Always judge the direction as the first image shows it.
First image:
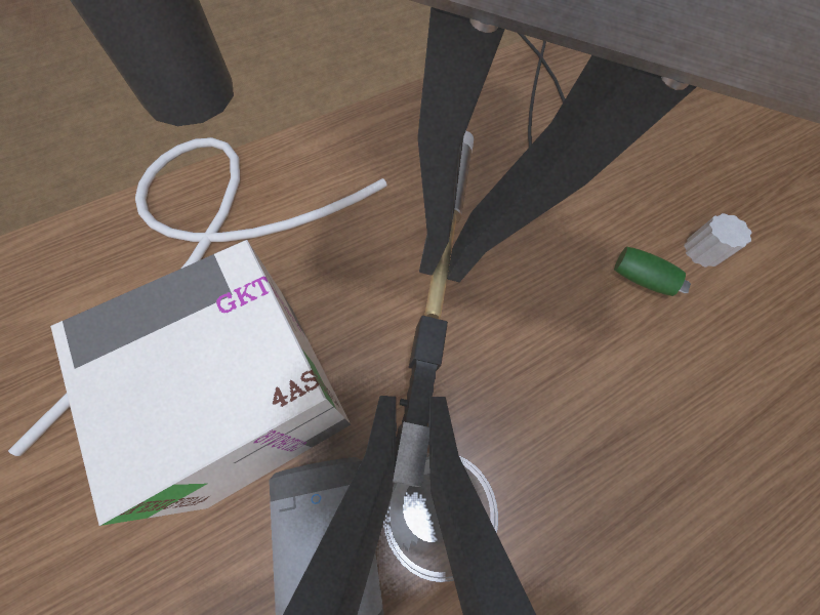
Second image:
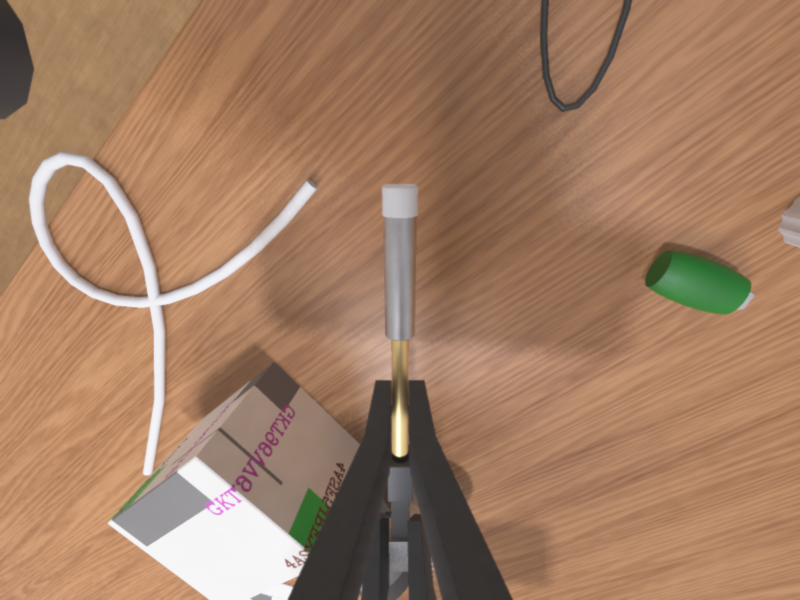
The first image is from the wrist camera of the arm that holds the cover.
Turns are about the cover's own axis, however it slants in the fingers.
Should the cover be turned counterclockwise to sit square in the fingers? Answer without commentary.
Yes
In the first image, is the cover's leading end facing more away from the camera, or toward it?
Away
